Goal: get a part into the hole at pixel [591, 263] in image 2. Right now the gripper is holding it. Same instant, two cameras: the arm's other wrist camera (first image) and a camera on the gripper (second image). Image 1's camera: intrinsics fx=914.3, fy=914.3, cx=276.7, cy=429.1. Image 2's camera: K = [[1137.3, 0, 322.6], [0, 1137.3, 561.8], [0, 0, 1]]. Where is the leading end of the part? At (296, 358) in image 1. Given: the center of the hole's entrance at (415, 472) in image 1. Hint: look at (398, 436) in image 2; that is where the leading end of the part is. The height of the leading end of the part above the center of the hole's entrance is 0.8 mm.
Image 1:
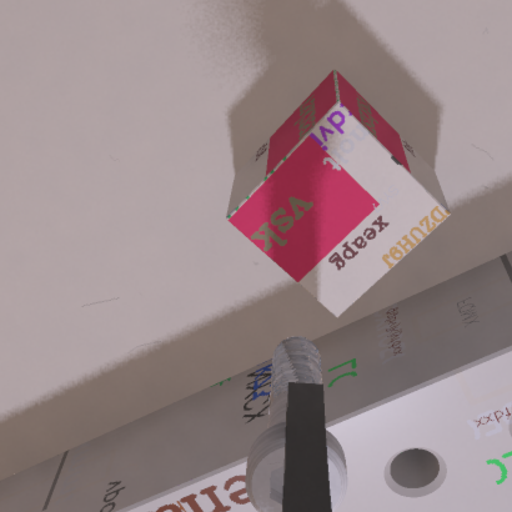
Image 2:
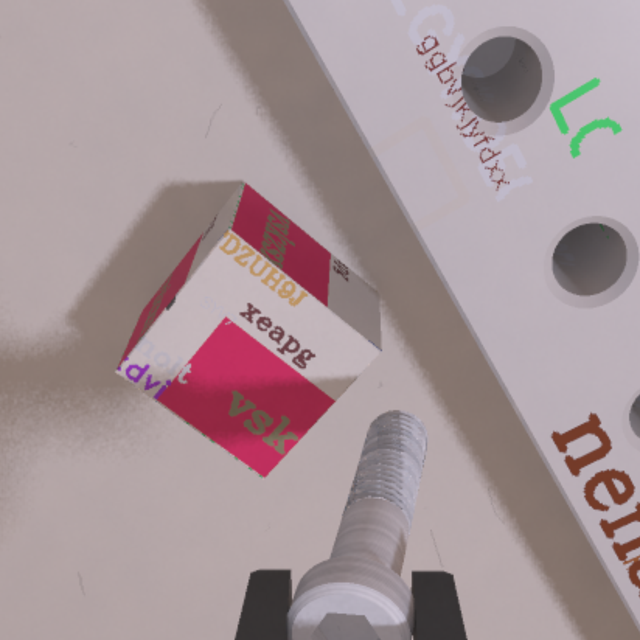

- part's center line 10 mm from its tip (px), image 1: (296, 376)
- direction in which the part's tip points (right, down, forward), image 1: [0.02, -0.42, 0.91]
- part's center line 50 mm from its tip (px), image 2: (351, 619)
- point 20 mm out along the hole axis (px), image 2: (616, 313)
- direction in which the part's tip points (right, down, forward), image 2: [0.17, -0.55, 0.82]
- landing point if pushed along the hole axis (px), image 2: (398, 434)
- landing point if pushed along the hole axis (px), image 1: (296, 356)

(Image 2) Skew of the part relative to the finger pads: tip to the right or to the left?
right

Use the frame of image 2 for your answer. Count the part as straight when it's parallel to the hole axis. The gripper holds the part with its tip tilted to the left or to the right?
The tip is tilted to the right.

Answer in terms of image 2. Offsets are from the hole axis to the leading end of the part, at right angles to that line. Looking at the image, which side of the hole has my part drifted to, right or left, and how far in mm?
Left, 34.3 mm

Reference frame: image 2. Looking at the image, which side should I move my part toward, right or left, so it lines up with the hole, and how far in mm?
Right, 34.3 mm

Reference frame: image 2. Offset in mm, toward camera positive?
-19.1 mm

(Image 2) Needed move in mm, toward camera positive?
19.1 mm

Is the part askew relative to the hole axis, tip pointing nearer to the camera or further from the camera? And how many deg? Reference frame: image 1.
further, 8°

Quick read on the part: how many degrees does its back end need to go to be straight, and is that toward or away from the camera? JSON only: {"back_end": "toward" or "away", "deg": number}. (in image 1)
{"back_end": "away", "deg": 8}

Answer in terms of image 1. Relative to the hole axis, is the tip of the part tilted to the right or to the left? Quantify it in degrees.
left, 1°
